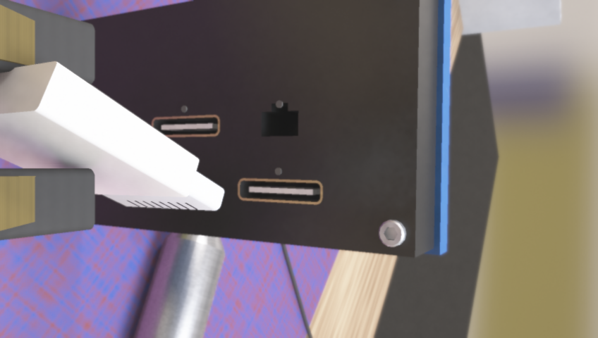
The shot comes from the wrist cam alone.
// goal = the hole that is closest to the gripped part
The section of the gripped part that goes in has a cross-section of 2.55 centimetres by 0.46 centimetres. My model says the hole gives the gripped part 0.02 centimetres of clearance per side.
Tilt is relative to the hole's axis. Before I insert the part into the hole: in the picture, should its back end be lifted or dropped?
Dropped

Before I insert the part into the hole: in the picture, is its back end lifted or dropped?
Lifted

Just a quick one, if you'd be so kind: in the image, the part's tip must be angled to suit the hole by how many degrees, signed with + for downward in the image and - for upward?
-23.6°

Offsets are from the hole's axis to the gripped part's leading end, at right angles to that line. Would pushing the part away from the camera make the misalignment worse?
No
